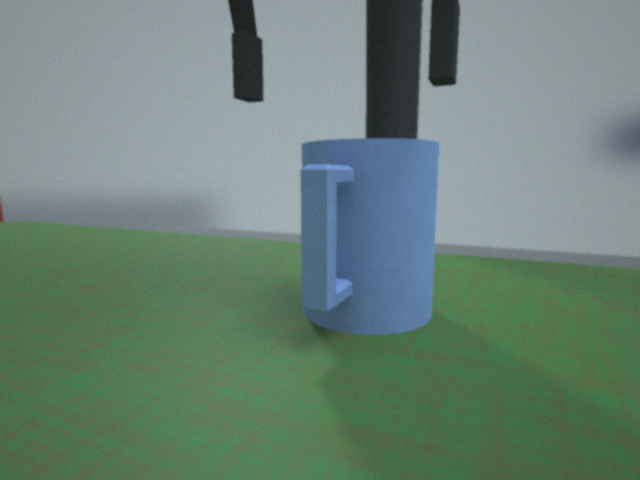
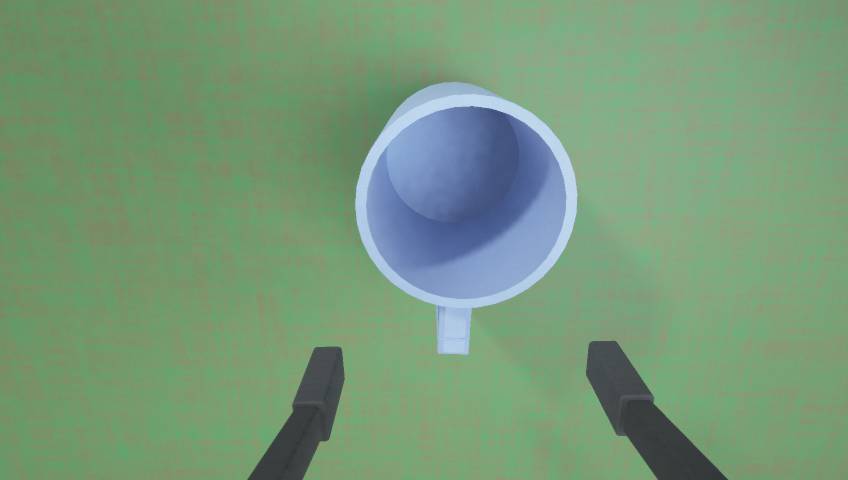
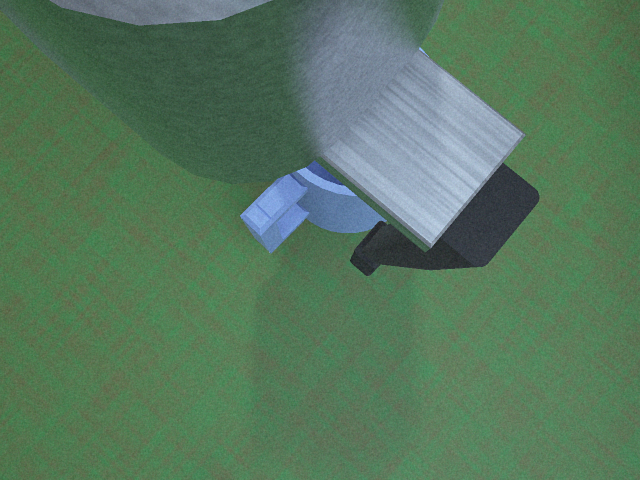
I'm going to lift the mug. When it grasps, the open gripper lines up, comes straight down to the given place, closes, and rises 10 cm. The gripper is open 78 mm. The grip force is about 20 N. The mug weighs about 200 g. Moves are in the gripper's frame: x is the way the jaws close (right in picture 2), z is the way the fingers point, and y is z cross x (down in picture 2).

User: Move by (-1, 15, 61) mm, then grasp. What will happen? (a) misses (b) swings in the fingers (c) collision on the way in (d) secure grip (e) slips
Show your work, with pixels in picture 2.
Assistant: Open fingertips: (365, 314) and (539, 310)
Their height above the table: 50 mm
Way in: clear.
The fingers overlap it by 31 mm from their tips.
Width at the pads: 12 mm
Once gripped, the pads press on it head-on.
Weight: about 200 g
Center of mass: (455, 189), 54 mm horizontally from the middle of where it's gripped
The pads can hold that.
Answer: d
